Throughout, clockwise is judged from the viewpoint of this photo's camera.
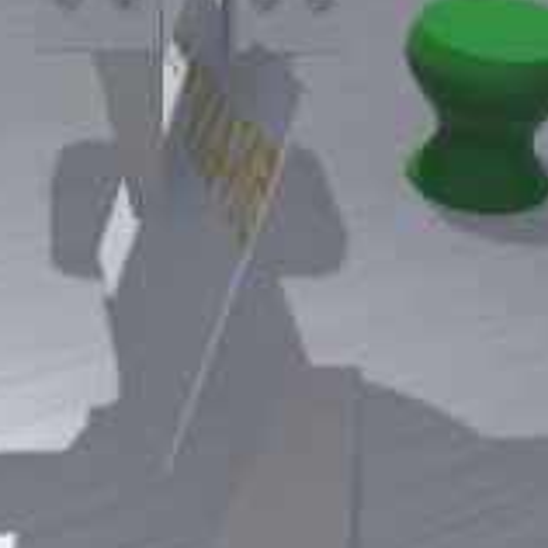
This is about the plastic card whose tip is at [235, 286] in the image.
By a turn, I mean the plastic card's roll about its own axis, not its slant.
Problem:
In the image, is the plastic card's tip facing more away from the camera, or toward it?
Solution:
Toward
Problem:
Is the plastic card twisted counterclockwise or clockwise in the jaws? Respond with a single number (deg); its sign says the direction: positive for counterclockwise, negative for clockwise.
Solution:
-19
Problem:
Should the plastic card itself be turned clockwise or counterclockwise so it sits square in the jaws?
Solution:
Counterclockwise
